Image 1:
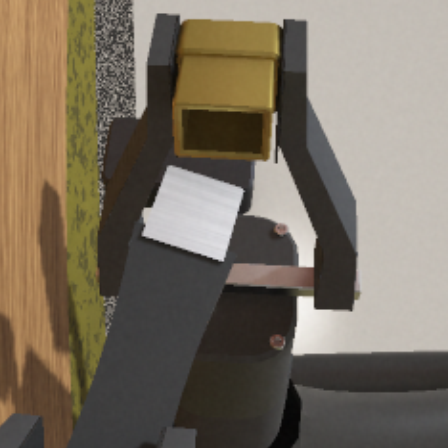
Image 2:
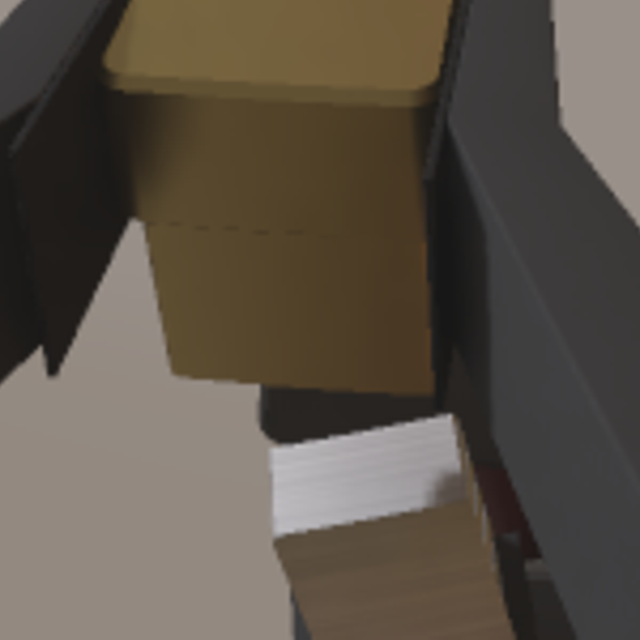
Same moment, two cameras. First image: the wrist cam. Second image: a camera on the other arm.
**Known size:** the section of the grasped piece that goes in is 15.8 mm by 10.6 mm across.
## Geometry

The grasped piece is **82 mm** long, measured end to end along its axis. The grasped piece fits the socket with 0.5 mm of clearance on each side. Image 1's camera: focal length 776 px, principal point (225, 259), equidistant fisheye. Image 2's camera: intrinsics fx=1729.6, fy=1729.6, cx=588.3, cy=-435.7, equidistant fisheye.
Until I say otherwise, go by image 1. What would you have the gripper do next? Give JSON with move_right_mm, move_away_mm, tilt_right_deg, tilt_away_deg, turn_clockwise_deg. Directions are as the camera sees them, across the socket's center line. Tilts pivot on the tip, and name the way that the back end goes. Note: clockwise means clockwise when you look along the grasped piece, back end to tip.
{"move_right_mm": 2.8, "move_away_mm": -5.1, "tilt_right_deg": 9, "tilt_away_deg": -3, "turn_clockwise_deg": -12}
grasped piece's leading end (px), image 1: (201, 192)
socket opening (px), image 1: (222, 133)
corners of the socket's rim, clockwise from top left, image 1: (181, 111), (263, 115), (261, 155), (183, 151)
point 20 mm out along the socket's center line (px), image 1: (214, 205)
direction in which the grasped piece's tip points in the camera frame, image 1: [0.23, -0.79, 0.57]
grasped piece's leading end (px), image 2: (365, 474)
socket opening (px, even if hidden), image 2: (320, 321)
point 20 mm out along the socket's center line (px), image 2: (341, 488)
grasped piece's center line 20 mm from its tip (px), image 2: (420, 626)
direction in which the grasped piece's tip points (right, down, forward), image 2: [-0.16, -0.95, -0.28]
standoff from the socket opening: 12 mm
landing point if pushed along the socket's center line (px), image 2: (353, 367)
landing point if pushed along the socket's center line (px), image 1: (207, 149)
